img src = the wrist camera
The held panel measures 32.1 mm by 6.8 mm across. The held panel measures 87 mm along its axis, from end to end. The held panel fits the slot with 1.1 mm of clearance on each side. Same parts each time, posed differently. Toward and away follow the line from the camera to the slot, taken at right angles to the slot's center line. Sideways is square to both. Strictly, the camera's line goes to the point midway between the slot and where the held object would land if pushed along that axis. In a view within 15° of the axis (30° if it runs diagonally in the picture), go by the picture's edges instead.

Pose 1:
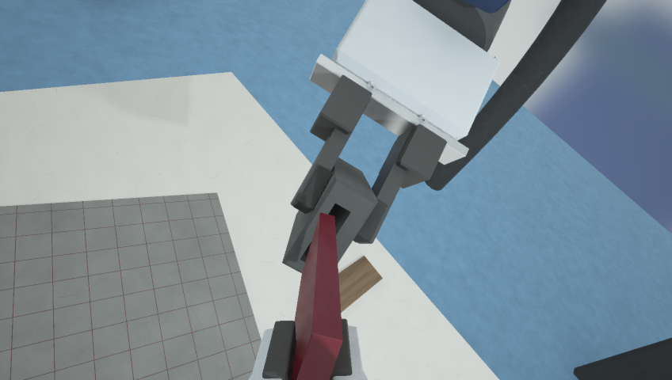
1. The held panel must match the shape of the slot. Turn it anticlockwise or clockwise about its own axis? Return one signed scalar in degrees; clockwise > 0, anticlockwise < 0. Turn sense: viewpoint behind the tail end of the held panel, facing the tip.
+15
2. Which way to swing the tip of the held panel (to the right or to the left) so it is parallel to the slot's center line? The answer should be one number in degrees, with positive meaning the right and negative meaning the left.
0
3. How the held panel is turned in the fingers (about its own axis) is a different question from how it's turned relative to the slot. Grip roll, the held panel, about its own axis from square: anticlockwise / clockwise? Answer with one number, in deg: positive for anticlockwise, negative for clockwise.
-18
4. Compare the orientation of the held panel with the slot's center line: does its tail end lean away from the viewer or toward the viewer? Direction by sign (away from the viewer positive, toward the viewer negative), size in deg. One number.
0
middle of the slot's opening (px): (325,236)

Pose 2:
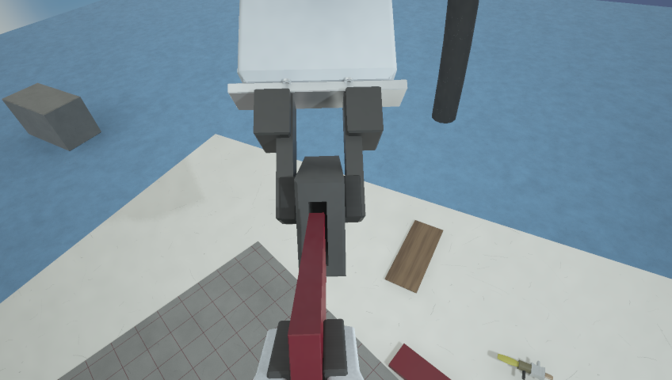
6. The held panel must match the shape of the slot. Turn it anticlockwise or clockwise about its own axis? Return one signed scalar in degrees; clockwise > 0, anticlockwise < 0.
0
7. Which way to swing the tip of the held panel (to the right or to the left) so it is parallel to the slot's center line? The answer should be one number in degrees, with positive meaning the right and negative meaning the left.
0
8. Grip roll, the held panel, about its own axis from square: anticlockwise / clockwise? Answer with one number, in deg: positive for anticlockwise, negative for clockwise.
0
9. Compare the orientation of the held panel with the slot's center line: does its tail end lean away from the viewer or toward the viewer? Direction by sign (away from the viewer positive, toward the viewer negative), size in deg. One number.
0
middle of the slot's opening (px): (318,234)

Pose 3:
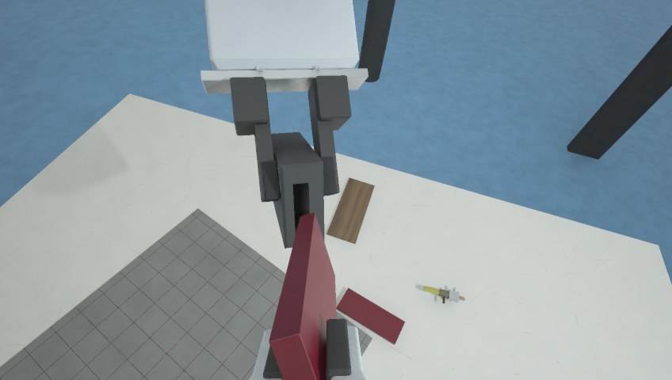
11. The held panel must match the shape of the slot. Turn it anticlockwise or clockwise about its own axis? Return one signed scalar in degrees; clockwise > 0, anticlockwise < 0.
+15
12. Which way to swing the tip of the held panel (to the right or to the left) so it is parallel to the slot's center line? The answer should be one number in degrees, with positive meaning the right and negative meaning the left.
-10
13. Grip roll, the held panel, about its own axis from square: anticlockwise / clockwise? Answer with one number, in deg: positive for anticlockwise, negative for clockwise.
+15
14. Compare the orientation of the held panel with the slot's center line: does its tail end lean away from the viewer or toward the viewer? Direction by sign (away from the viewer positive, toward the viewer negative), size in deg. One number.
-12
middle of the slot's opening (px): (301,211)

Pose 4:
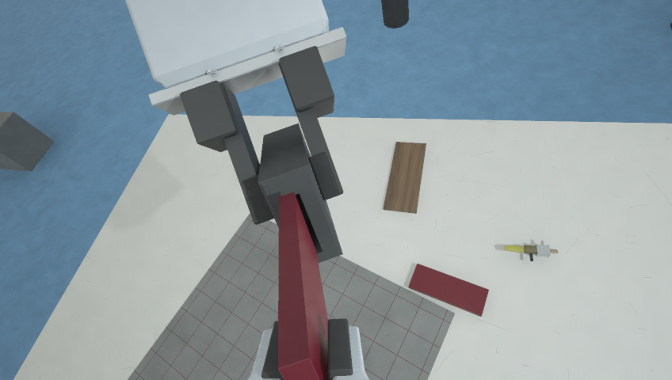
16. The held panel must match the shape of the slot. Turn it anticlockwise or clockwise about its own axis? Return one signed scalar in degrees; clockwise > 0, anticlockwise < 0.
-2
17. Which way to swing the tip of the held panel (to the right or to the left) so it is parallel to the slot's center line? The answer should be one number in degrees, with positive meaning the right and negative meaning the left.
-1
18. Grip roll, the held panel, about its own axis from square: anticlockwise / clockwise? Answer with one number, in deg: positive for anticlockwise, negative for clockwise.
+15
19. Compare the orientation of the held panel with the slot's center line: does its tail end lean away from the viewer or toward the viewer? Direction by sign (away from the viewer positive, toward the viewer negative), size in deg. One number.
-1
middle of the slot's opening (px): (302,226)

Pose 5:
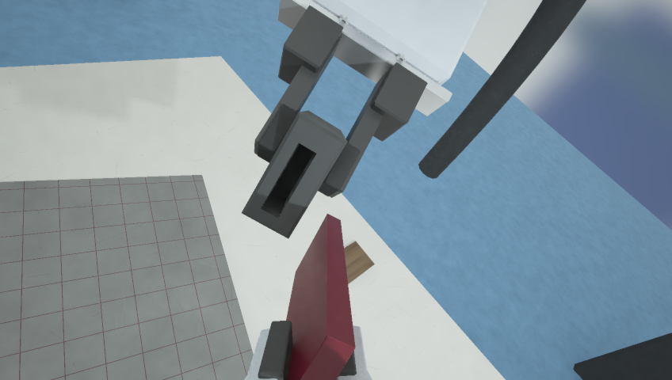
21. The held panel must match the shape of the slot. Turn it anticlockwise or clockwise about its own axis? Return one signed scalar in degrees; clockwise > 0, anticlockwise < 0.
+3
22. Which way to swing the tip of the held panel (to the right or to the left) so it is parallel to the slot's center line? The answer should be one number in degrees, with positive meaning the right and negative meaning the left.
0
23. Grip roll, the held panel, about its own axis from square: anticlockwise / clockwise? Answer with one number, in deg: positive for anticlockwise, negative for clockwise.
-29
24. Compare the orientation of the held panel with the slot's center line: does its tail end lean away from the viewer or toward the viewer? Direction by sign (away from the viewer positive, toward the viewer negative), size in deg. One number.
0
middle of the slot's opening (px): (288,181)

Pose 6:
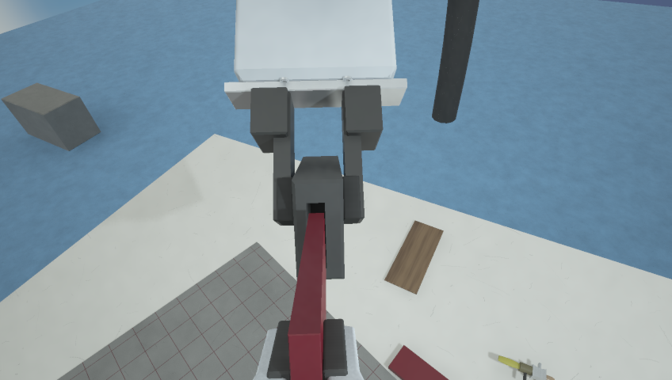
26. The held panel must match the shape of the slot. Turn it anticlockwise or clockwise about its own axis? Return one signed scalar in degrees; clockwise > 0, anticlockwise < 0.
0
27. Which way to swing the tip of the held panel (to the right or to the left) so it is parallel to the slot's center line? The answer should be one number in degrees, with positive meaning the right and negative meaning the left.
0
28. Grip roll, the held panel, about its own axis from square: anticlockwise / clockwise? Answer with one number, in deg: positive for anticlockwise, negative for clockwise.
0
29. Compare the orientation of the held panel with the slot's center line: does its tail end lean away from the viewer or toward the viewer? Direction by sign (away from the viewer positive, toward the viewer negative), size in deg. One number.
0
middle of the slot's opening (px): (316,236)

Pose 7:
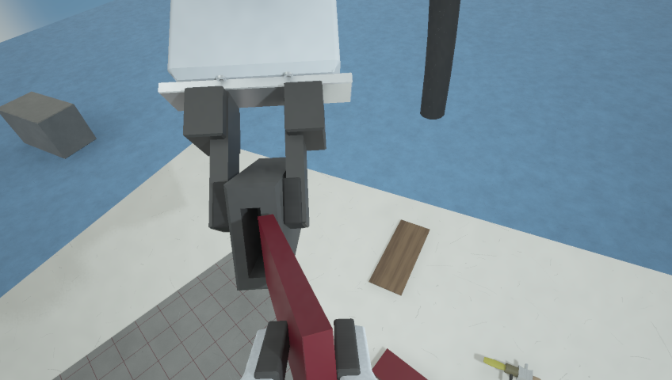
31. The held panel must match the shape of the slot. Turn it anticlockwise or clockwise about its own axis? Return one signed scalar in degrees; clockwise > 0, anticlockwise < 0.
+1
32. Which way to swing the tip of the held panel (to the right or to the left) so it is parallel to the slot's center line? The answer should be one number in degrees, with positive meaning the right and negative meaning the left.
+15
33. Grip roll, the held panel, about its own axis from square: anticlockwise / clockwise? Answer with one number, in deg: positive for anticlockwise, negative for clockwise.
+3
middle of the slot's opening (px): (254,243)

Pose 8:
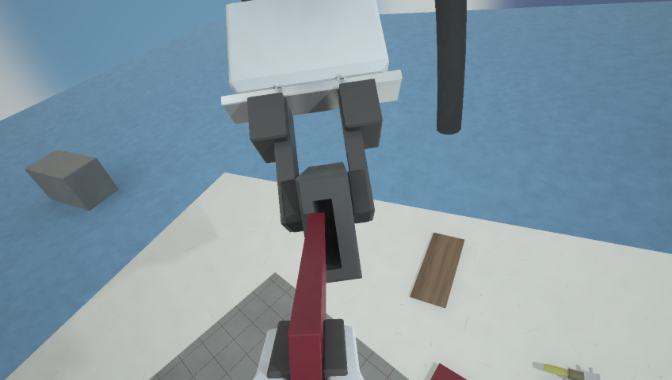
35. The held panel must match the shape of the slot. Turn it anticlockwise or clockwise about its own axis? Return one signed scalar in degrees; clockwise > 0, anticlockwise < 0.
-7
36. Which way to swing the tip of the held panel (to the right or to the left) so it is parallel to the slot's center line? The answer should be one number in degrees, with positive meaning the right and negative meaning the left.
+2
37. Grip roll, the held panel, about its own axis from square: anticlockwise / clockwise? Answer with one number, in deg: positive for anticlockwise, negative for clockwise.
0
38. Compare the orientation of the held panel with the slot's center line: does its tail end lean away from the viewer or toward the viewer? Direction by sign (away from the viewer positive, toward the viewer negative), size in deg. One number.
+5
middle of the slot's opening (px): (327,235)
